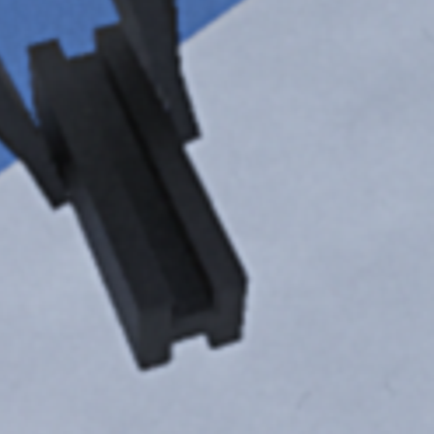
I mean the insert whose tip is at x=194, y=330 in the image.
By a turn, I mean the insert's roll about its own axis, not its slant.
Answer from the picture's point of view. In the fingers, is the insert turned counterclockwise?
no
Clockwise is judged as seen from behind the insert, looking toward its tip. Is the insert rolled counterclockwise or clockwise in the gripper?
counterclockwise
